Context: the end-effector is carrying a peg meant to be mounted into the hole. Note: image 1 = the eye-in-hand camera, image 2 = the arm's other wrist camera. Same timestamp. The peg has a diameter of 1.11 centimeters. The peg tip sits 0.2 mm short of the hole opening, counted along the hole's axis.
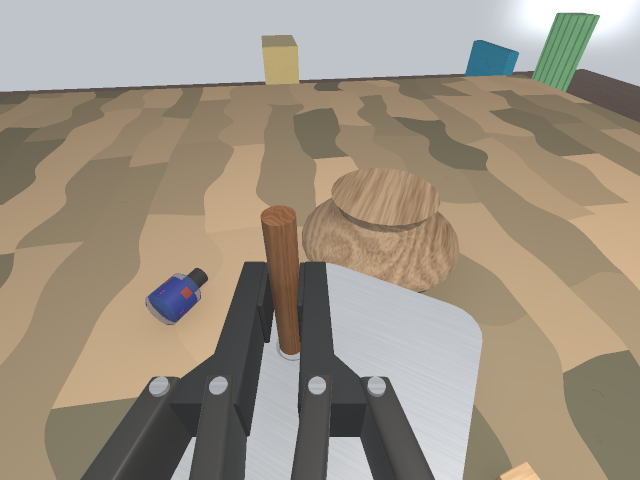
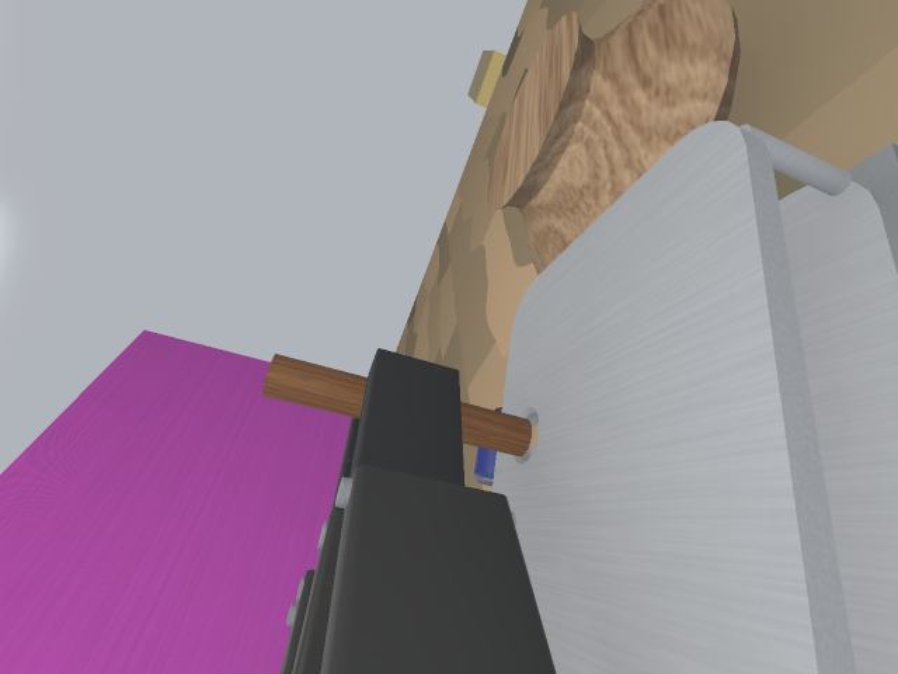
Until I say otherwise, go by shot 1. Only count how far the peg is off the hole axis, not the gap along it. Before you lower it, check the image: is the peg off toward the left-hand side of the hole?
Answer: Yes
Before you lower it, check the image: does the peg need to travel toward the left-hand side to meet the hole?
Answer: No
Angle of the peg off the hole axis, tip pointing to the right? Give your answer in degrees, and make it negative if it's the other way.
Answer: 0
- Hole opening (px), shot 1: (294, 344)
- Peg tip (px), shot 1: (291, 344)
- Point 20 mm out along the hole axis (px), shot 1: (291, 317)
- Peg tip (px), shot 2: (522, 437)
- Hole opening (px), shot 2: (525, 435)
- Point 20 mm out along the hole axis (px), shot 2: (461, 419)
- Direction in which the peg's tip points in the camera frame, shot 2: [0.93, 0.27, 0.23]
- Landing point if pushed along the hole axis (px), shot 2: (523, 437)
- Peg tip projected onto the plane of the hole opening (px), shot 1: (291, 344)
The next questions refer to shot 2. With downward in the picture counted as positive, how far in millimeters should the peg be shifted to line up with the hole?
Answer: -1 mm
